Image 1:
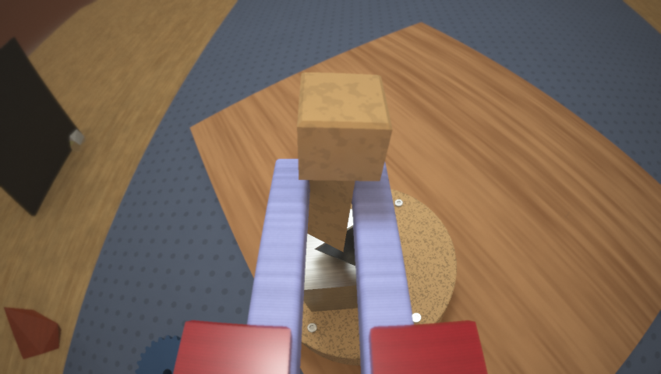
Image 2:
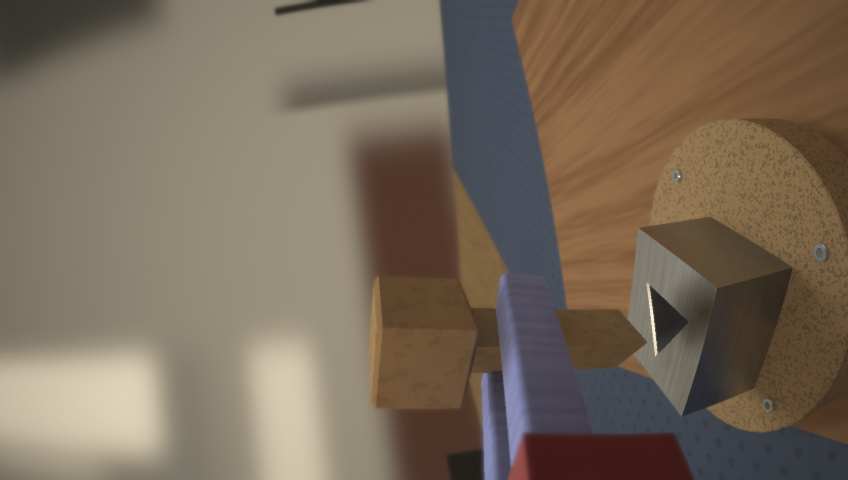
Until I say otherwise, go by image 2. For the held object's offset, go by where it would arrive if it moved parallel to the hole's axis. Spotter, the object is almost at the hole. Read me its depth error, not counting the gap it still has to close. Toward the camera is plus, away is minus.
-2.4 mm
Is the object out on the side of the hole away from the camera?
Yes
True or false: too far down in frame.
True
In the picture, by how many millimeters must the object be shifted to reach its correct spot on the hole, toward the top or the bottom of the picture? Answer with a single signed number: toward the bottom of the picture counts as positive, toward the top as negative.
-2.8 mm
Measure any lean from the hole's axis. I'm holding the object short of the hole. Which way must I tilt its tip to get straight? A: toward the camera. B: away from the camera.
A
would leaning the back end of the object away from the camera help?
yes
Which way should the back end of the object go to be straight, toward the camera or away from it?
Away from the camera, by 9°.
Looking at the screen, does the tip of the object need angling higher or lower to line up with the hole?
Higher
